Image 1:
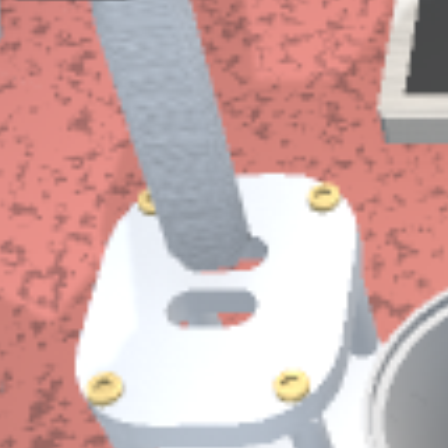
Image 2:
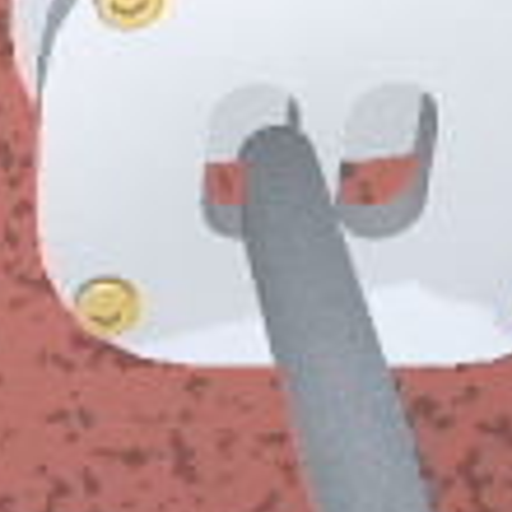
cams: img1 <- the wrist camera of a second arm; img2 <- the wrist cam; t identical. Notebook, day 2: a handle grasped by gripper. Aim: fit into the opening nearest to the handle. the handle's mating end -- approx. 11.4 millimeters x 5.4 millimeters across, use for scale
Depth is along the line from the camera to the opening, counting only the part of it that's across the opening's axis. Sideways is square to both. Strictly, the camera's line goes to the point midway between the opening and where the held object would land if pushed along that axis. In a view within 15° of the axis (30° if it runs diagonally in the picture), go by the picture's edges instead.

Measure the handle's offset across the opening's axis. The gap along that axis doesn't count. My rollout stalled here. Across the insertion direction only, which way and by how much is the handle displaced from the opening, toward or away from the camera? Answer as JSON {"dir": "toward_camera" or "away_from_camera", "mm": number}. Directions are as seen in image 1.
{"dir": "toward_camera", "mm": 1.1}
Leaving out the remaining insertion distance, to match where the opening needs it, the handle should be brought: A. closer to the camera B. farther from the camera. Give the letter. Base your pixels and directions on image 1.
B
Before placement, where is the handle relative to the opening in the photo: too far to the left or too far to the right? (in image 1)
It's too far to the left.
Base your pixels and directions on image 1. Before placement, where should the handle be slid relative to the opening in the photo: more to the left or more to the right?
It should be slid more to the right.
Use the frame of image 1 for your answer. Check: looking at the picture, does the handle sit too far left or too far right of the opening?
Too far left
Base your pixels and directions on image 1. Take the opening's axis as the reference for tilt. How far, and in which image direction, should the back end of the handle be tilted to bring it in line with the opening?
3° to the left
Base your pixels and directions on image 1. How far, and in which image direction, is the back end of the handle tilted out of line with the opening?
3° to the right
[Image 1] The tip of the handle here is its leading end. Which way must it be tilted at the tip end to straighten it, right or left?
right
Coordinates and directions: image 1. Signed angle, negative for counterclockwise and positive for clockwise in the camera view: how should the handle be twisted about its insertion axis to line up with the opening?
10°
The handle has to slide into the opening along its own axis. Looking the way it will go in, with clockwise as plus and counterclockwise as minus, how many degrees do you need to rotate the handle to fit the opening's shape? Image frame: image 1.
+10°
